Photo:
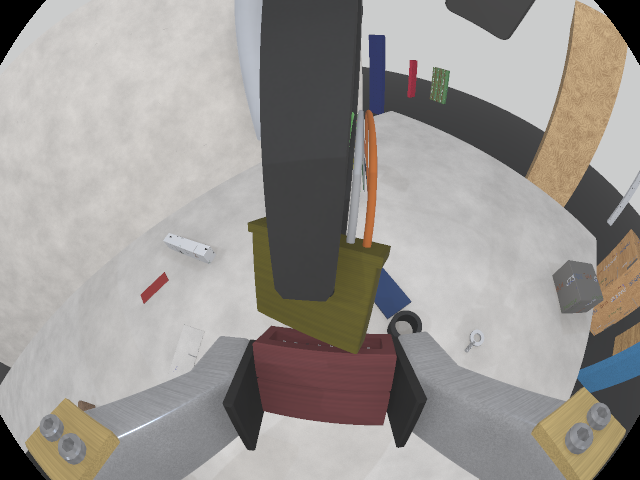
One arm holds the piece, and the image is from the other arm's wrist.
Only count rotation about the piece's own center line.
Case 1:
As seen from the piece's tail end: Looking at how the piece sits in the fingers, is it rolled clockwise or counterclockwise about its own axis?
Clockwise

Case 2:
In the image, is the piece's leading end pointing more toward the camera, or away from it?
Away

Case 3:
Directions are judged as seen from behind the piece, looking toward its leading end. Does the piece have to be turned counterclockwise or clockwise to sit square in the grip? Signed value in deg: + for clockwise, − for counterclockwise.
-17

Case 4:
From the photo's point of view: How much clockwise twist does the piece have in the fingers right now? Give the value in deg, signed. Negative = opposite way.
17

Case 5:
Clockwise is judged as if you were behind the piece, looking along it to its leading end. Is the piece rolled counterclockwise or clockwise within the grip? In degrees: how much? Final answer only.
Clockwise, 17 degrees
